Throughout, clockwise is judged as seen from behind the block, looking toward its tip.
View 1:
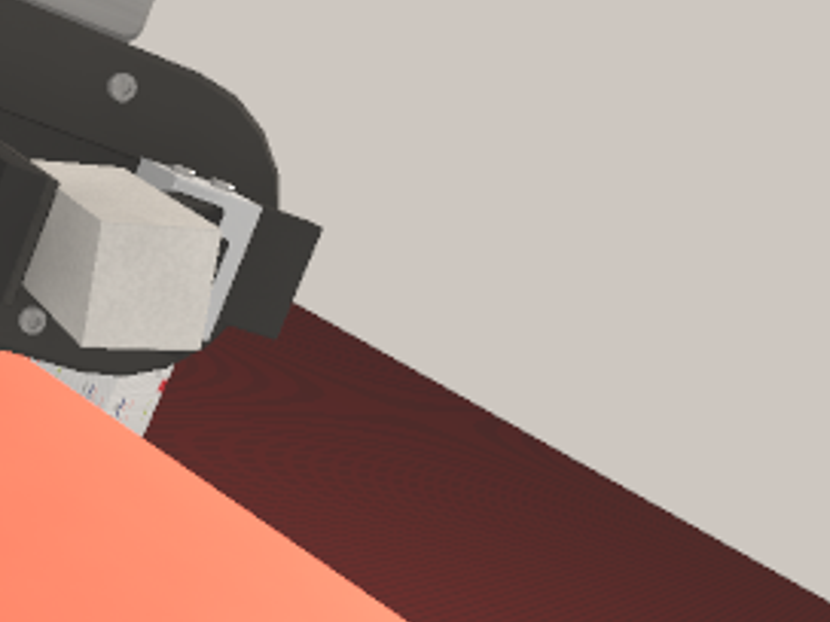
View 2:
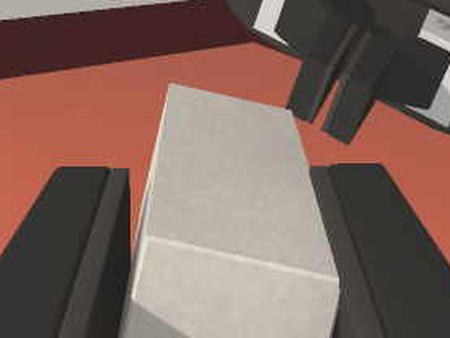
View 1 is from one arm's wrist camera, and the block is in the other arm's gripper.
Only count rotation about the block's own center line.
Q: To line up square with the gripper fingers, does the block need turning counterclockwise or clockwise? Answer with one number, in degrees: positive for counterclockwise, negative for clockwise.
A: 14

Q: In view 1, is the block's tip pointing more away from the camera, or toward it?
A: toward
